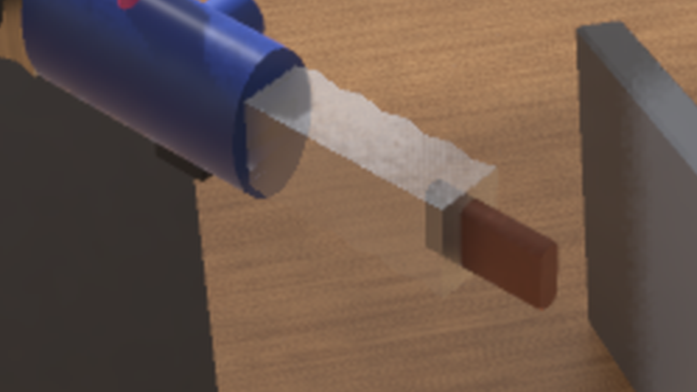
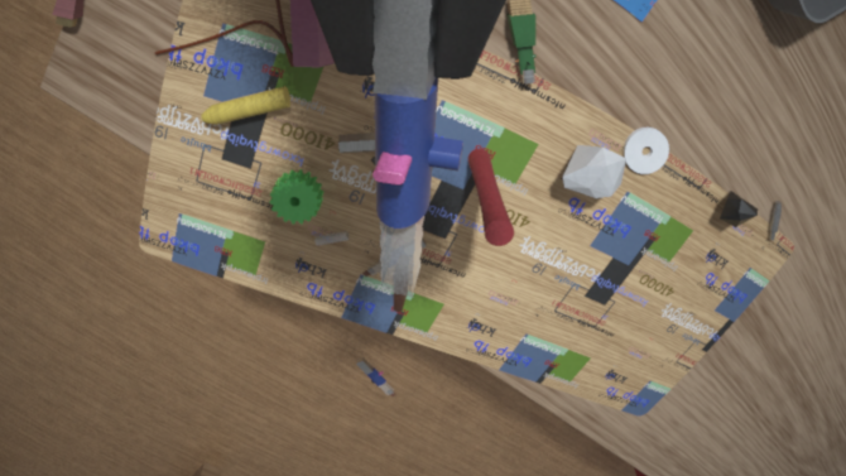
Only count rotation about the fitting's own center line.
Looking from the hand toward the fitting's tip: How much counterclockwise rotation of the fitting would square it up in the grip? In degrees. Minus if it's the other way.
10.7
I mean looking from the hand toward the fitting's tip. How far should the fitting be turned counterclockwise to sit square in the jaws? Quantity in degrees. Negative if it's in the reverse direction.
10.7
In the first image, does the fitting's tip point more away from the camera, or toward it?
toward
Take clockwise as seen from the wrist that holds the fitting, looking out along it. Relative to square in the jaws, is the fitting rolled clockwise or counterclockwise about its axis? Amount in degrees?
clockwise, 10.7°
